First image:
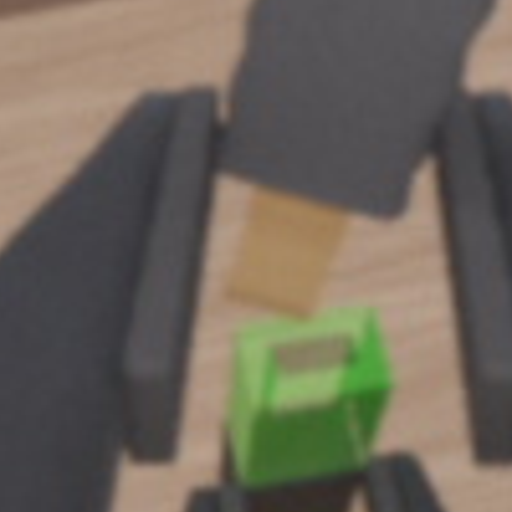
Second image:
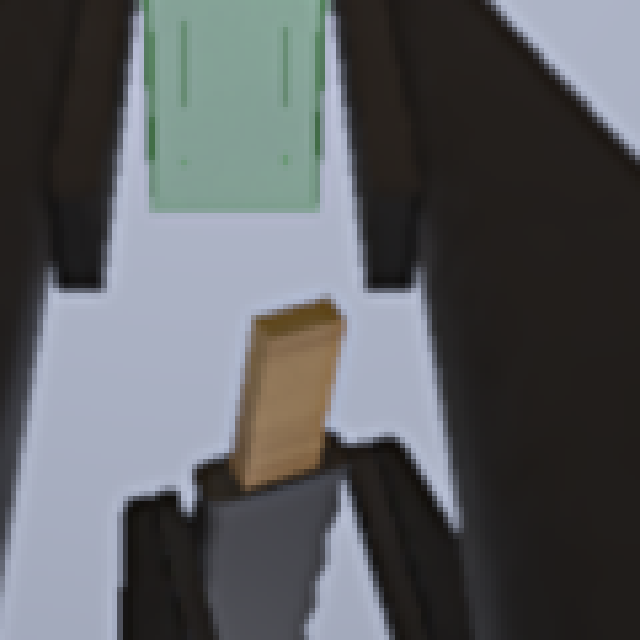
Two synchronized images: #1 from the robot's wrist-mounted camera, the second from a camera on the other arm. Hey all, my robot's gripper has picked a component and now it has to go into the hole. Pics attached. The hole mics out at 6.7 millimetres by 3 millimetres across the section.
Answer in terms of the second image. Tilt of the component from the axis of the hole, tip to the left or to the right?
right
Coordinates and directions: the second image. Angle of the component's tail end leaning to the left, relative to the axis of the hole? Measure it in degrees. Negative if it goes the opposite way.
5.8
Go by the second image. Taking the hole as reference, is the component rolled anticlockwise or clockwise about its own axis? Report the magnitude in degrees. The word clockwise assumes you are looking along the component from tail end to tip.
clockwise, 25.6°
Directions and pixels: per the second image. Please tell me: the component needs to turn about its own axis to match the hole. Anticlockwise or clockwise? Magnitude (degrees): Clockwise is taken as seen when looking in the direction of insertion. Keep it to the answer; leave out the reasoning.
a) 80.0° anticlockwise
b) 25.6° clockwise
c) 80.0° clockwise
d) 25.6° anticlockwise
d
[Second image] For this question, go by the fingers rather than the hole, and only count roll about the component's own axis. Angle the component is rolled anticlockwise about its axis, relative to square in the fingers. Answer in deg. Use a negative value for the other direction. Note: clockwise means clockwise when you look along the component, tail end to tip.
-11.7
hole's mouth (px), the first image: (313, 354)
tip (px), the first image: (268, 296)
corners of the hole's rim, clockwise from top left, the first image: (268, 344), (350, 330), (359, 363), (276, 378)
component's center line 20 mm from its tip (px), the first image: (322, 140)
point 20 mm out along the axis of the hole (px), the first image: (340, 228)
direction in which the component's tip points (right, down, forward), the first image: [-0.20, 0.68, 0.71]
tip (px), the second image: (300, 317)
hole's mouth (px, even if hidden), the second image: (234, 177)
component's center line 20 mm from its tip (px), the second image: (268, 491)
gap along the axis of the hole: 12.7 mm
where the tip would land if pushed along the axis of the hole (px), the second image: (304, 183)
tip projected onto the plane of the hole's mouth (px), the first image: (257, 371)
